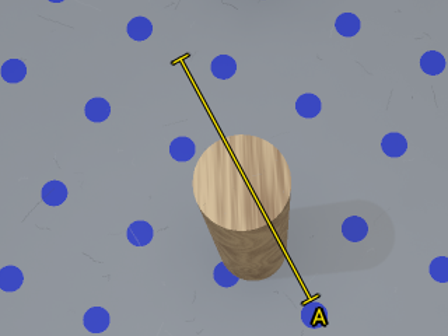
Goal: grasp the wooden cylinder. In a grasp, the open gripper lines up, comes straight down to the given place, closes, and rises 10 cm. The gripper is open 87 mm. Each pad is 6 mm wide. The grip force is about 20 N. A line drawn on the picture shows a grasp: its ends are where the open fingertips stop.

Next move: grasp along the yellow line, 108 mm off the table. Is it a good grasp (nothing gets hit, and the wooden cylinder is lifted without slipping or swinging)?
No.
